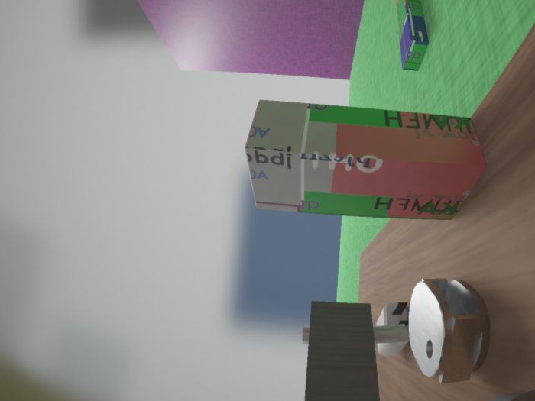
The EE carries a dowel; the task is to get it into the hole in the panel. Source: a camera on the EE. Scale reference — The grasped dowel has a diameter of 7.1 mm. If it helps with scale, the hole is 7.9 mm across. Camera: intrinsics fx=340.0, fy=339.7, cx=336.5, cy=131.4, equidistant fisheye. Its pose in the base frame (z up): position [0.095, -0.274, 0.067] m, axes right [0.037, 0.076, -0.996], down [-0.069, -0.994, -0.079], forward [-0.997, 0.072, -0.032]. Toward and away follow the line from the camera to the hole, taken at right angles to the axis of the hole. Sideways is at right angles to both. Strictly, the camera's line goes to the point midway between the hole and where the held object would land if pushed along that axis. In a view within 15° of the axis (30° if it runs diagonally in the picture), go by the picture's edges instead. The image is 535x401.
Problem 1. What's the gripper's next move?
Swing the dowel's tail end 3° toward the top of the picture and 7° toward the viewer, pivoting on its leading end. Shift the dowel 7 mm toward the bottom of the picture and 1 mm toward the viewer. Then push it straight in.

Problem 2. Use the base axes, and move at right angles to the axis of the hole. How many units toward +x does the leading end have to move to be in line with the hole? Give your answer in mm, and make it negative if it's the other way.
5

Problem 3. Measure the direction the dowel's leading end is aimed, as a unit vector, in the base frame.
[0.07, 0.10, -0.99]

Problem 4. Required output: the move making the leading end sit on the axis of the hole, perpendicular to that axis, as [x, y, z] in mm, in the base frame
[4.5, -5.5, 0.0]
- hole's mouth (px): (429, 349)
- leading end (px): (404, 332)
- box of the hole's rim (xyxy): [426, 339, 432, 358]
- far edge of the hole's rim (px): (426, 349)
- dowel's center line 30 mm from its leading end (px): (325, 335)
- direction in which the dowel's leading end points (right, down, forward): [1.00, -0.03, -0.03]
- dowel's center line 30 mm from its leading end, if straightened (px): (325, 331)
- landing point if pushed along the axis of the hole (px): (428, 331)
